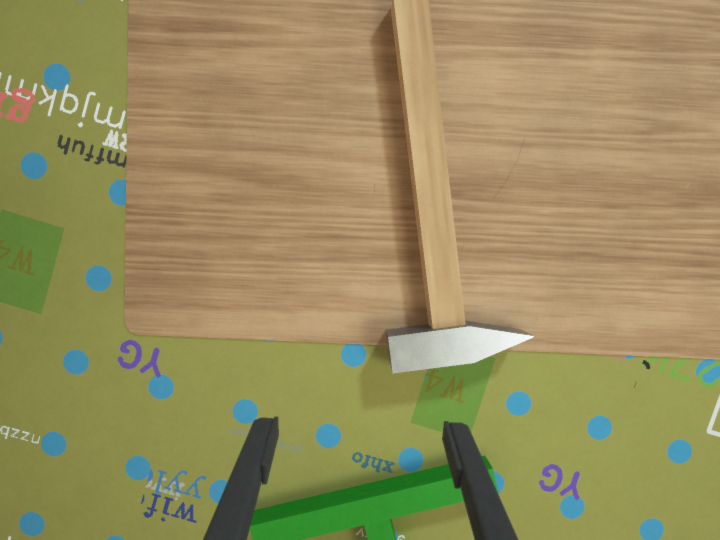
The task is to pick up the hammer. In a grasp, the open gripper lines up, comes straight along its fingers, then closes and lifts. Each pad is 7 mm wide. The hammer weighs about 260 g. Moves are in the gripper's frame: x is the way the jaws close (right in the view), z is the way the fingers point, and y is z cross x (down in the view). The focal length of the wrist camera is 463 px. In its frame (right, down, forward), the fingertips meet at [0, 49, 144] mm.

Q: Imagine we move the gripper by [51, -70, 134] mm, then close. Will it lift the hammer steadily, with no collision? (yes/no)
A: no

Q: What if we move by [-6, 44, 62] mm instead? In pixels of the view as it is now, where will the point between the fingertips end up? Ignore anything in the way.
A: [343, 420]

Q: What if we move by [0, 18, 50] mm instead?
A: [358, 387]

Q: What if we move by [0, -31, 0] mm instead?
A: [364, 337]

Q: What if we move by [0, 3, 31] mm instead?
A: [360, 382]
